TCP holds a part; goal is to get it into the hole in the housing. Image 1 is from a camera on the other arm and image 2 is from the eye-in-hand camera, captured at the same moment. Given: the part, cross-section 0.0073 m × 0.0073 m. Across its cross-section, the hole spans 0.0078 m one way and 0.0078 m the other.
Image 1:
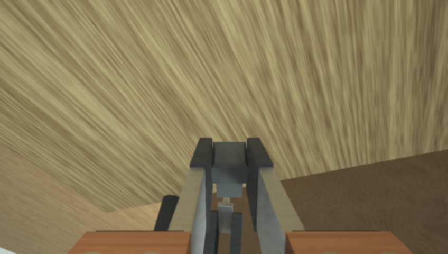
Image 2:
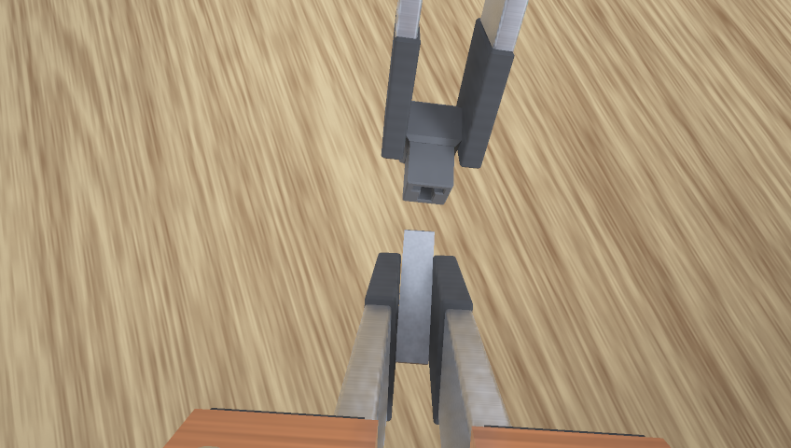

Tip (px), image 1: (225, 199)
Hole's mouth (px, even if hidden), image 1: (228, 187)
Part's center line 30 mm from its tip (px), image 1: (225, 226)
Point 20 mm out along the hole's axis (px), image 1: (228, 210)
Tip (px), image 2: (418, 234)
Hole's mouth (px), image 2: (426, 194)
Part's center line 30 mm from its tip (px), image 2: (411, 361)
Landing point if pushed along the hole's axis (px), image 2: (421, 195)
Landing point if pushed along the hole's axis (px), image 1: (226, 186)

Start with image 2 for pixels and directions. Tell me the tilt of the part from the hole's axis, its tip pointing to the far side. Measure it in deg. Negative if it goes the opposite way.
-3

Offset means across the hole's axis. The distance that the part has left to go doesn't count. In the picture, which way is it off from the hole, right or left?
left

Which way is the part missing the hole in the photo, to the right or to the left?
It's missing it to the left.

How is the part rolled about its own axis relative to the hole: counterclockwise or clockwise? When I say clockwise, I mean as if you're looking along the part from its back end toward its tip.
Counterclockwise

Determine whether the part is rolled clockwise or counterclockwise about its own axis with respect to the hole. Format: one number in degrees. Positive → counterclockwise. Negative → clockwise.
6

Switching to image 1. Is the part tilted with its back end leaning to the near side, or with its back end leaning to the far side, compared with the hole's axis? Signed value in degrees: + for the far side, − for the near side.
3

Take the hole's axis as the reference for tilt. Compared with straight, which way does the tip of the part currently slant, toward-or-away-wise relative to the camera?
Toward the camera
